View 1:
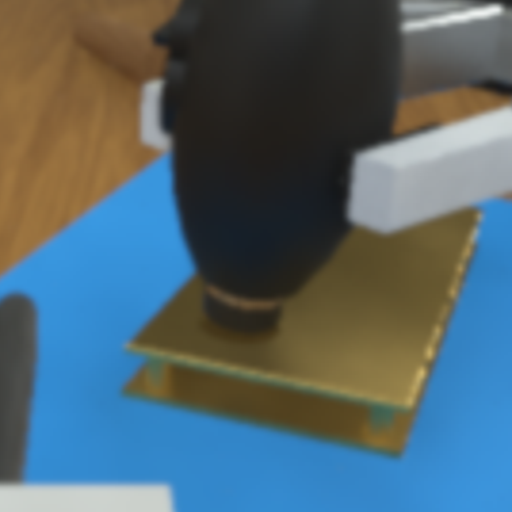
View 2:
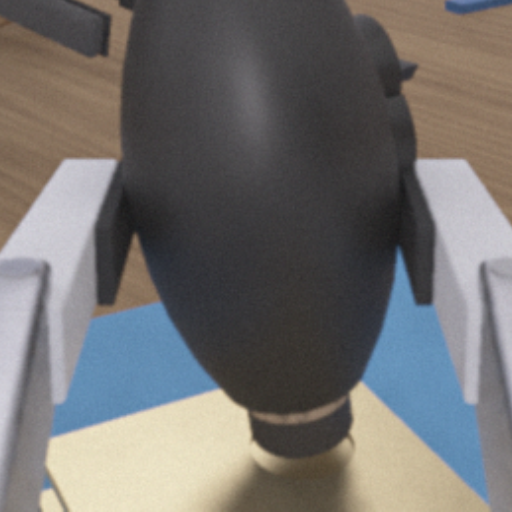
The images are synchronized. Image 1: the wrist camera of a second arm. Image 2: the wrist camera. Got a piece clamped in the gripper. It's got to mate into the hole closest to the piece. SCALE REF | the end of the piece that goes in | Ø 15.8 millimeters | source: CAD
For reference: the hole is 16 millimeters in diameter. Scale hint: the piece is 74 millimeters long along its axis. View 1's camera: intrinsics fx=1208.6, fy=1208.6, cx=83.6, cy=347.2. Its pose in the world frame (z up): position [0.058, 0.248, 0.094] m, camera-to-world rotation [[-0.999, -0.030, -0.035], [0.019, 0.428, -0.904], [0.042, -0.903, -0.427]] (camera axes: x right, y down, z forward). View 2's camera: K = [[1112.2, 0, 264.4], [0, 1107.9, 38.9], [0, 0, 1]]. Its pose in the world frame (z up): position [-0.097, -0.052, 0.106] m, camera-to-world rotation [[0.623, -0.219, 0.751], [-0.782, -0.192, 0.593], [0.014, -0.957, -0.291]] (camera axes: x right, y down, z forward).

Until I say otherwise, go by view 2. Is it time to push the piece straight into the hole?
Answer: Not yet. Tilt the piece's back end 9.4 deg right and 2.6 deg toward the camera, pivoting on its lower end. Then guide it straight in.
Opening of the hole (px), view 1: [239, 325]
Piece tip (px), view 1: [240, 312]
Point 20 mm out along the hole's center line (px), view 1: [249, 229]
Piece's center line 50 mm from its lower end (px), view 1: [291, 69]
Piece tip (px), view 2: [302, 428]
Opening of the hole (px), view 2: [302, 444]
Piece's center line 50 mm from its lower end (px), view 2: [252, 116]
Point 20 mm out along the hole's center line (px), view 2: [305, 328]
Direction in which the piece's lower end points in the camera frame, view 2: [0.15, 0.96, 0.24]
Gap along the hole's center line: 0.003 m
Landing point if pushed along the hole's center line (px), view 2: [302, 444]
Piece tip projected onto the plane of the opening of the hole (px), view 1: [239, 325]
